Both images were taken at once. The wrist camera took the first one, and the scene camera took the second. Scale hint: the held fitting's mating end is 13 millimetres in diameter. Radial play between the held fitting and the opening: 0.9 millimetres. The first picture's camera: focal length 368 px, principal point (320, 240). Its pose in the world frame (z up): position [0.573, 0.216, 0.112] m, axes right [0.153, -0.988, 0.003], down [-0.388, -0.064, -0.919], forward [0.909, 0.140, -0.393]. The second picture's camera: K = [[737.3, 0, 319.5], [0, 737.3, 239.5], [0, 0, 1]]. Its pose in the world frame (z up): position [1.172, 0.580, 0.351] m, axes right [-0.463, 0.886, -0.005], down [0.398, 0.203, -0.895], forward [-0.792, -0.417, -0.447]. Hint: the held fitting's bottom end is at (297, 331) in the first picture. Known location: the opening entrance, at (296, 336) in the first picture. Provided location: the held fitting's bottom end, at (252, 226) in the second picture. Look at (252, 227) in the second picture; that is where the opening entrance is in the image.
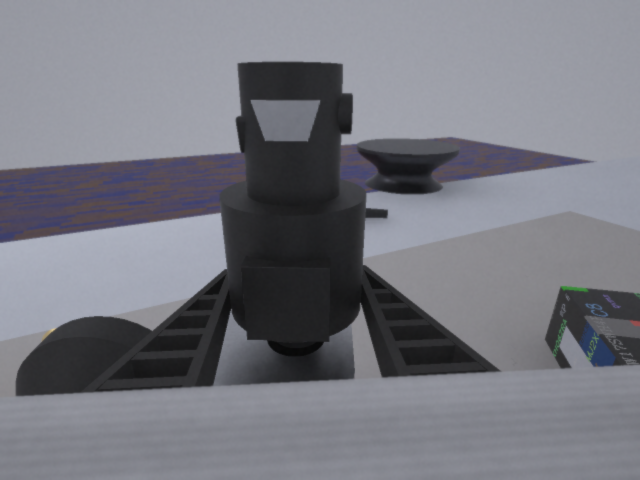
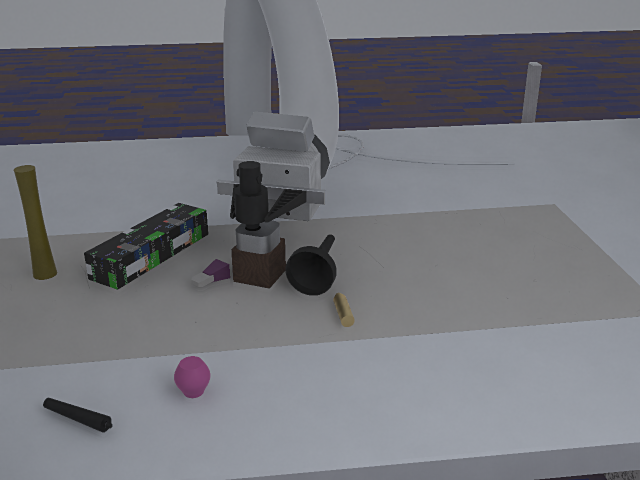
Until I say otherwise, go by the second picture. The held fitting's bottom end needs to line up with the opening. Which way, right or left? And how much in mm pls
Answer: 0.2 mm right
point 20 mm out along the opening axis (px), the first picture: (294, 267)
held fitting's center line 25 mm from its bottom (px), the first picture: (295, 241)
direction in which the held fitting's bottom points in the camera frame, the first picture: [0.00, 0.92, 0.39]
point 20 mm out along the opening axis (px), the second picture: (252, 208)
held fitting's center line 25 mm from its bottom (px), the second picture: (251, 201)
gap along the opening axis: 1.6 mm
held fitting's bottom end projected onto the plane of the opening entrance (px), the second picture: (252, 227)
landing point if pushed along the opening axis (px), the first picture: (297, 337)

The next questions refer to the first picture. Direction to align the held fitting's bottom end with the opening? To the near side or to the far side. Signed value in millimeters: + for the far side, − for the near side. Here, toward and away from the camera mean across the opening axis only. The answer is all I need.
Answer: 0.2
